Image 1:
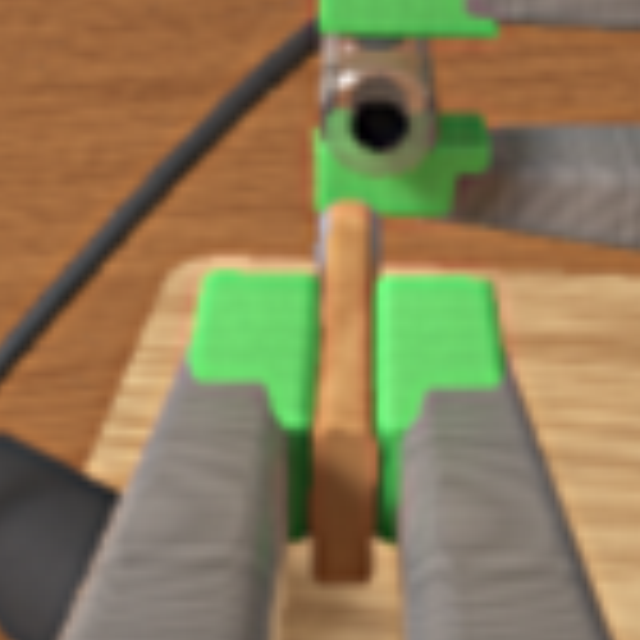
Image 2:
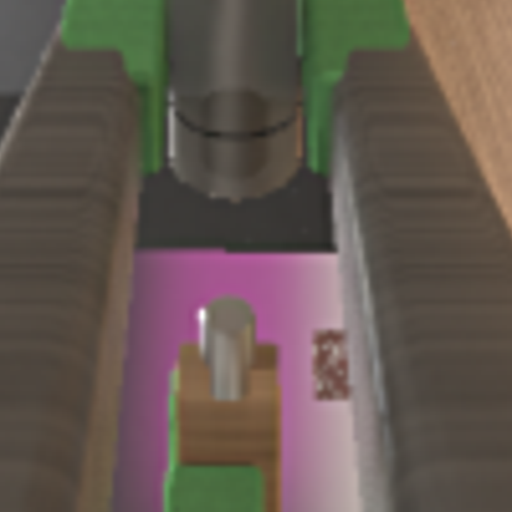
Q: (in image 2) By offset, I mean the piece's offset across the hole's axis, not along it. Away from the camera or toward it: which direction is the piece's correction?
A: Toward the camera.
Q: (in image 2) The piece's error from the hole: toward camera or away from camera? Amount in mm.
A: Away from camera, 2.2 mm.
